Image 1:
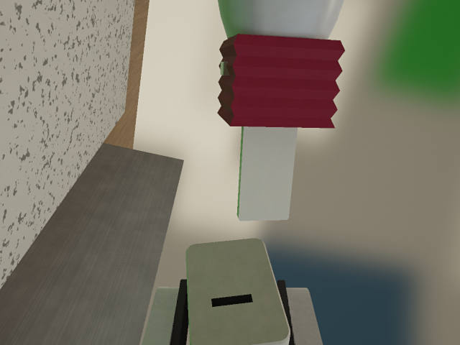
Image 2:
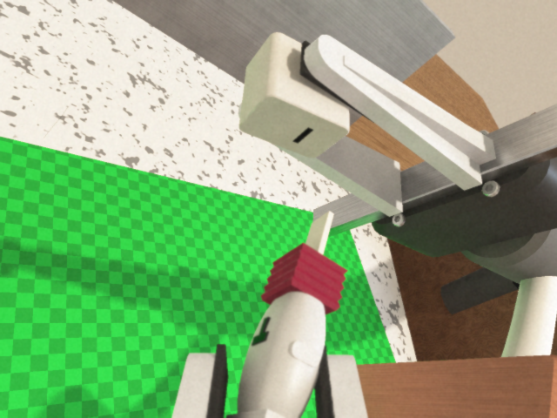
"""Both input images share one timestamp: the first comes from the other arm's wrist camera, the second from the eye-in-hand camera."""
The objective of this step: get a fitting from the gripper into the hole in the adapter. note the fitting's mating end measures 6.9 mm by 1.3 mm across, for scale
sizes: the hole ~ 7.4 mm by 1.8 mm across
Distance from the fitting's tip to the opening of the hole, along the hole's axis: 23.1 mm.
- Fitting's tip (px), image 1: (262, 218)
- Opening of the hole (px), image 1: (232, 300)
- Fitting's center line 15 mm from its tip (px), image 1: (271, 106)
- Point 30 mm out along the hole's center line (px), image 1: (232, 161)
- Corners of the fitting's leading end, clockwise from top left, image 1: (236, 217), (285, 216), (288, 220), (238, 221)
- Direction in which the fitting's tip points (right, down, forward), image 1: [-0.04, 0.96, 0.28]
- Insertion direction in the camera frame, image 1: [0.00, 0.82, 0.57]
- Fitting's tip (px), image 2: (322, 218)
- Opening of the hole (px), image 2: (302, 135)
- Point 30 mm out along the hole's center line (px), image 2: (297, 246)
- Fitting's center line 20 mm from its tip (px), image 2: (301, 293)
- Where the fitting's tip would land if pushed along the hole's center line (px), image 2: (324, 134)
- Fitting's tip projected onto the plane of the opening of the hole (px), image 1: (255, 318)

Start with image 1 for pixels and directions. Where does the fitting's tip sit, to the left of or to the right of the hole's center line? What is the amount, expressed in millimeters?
4.3 mm right

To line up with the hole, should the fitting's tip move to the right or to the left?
Left

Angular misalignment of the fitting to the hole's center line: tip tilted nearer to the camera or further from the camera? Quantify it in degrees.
18.4 degrees nearer

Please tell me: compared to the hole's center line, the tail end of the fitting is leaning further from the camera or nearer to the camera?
Further

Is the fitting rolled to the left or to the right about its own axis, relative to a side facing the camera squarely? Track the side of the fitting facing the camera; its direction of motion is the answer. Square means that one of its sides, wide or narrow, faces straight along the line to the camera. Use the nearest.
Right

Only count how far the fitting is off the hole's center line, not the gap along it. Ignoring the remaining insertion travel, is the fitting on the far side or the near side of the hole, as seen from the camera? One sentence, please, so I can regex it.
It is on the near side.

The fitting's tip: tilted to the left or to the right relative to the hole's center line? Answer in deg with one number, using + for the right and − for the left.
-1.5

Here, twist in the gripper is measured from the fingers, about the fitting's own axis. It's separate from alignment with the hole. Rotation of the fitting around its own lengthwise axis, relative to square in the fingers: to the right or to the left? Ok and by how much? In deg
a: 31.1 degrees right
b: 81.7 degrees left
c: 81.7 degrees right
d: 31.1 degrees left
d
